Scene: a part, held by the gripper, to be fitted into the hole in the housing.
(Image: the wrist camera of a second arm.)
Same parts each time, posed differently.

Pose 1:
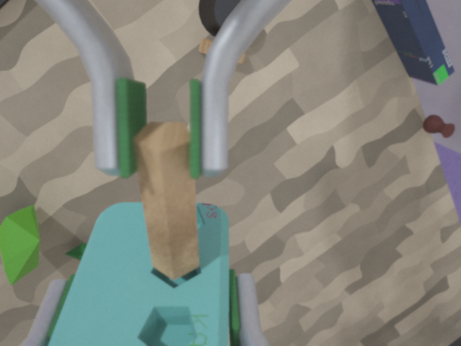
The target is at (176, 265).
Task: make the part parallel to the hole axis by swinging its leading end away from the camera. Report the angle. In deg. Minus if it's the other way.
0
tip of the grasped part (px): (176, 260)
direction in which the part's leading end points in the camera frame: [-0.02, 0.80, 0.60]
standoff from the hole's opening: 2 mm

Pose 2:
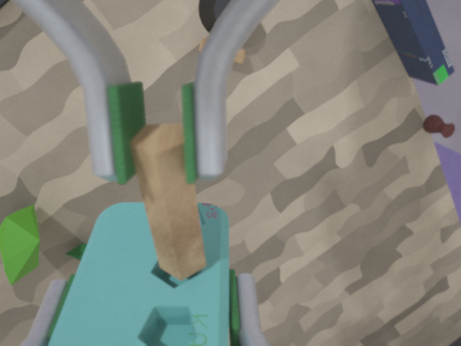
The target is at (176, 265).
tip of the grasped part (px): (183, 260)
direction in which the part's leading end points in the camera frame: [0.05, 0.80, 0.60]
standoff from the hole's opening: 2 mm

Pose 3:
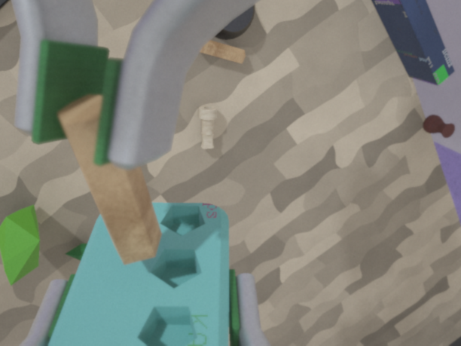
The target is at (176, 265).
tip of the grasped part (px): (138, 245)
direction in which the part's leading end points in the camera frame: [0.11, 0.80, 0.59]
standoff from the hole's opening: 9 mm

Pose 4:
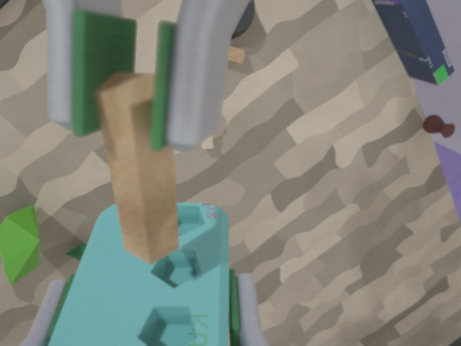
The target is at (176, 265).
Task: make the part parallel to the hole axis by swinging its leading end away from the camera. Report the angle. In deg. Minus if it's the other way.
-2
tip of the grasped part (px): (152, 242)
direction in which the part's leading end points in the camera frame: [-0.05, 0.79, 0.62]
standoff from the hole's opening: 16 mm

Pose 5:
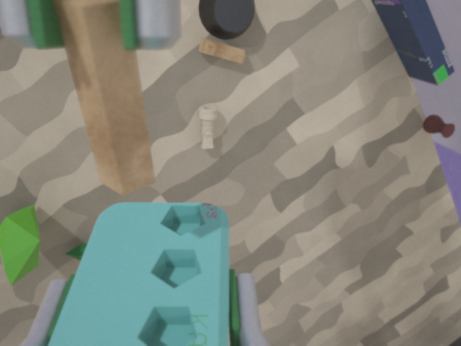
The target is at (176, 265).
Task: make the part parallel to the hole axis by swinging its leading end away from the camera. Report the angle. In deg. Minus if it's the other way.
-2
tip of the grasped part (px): (129, 176)
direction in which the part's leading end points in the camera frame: [-0.02, 0.77, 0.63]
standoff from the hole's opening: 29 mm

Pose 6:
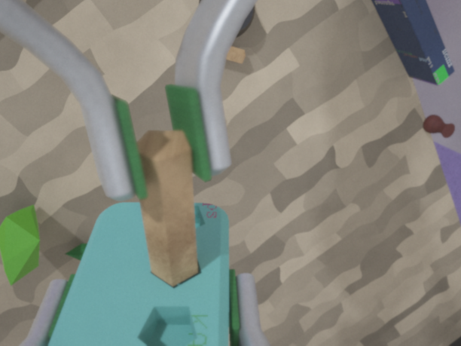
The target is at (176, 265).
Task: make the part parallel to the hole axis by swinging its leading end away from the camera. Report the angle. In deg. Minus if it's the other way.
0
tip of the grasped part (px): (175, 266)
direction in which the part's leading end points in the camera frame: [-0.02, 0.80, 0.59]
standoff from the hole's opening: 0 mm

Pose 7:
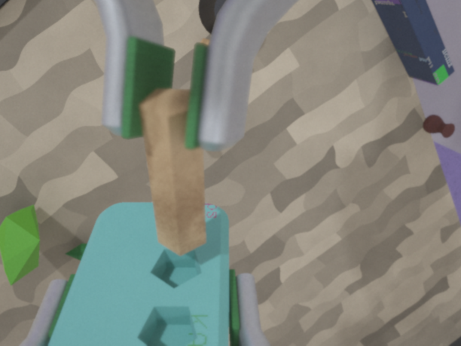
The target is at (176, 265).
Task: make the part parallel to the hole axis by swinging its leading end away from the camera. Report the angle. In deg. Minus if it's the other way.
0
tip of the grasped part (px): (182, 236)
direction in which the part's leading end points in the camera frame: [-0.02, 0.80, 0.60]
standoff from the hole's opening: 9 mm

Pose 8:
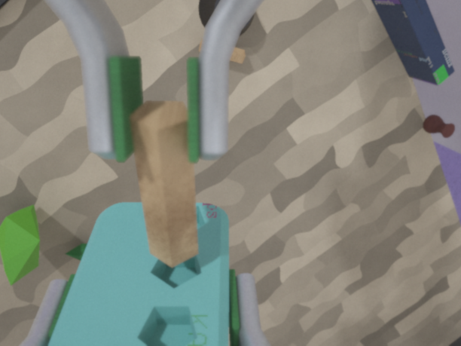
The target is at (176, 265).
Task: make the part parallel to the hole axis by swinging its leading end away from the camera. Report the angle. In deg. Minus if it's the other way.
0
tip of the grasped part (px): (175, 247)
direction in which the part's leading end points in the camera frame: [-0.02, 0.80, 0.60]
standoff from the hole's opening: 7 mm
